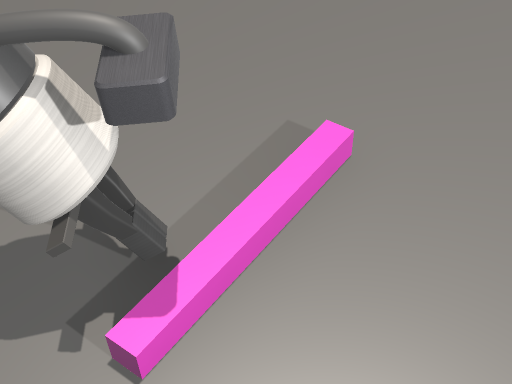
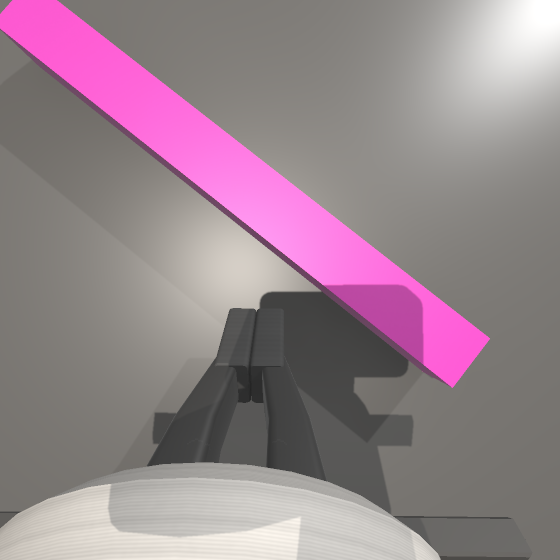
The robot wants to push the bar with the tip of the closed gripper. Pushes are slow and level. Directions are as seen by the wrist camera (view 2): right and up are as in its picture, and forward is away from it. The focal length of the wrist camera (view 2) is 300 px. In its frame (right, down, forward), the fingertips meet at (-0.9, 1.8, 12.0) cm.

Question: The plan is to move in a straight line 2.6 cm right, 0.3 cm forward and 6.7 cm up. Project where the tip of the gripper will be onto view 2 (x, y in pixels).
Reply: (320, 161)

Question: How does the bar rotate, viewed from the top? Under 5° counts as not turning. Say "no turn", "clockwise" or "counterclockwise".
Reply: counterclockwise

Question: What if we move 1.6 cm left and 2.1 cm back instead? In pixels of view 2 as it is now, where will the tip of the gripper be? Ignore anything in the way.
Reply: (204, 335)

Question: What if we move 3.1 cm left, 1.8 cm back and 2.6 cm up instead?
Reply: (162, 257)

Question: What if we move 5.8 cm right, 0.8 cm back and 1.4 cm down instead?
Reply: (411, 365)
